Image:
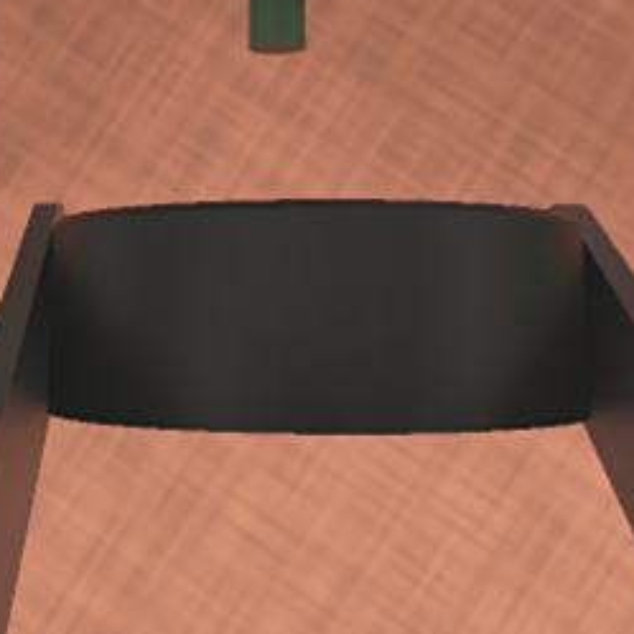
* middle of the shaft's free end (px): (277, 48)
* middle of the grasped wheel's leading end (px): (312, 222)
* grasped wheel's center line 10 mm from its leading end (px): (313, 324)
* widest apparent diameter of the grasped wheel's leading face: 527 px
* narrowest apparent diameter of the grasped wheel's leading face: 42 px
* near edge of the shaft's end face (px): (276, 42)
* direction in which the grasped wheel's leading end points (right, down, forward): [0.00, -0.98, 0.18]
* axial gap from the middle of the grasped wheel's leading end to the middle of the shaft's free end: 17.9 mm
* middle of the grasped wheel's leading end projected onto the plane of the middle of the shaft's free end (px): (309, 47)
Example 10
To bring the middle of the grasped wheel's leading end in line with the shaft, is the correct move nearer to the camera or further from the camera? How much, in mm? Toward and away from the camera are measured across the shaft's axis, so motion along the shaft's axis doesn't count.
further, 0.2 mm
